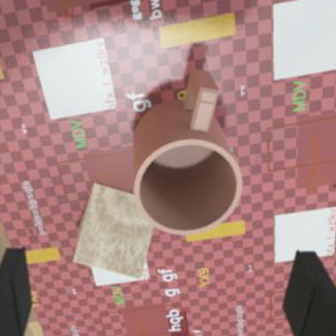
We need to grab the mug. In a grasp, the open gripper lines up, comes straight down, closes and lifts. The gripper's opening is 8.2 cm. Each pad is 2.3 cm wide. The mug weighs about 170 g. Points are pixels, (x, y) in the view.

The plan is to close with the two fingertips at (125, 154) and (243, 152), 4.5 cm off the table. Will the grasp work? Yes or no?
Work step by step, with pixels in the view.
Way in: clear.
The fingers overlap it by 3.4 cm from their tips.
Width at the pads: 6.9 cm
Once gripped, the pads press on it head-on.
Weight: about 170 g
Center of mass: (183, 153), 0.5 cm horizontally from the middle of where it's gripped
The pads can hold that.
Answer: Yes
